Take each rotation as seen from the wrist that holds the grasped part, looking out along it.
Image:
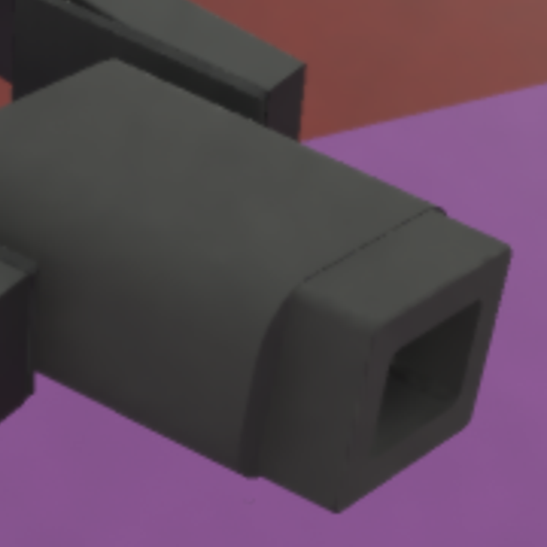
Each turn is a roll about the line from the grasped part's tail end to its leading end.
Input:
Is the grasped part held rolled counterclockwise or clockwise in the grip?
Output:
counterclockwise
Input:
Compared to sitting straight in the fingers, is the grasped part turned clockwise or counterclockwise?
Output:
counterclockwise
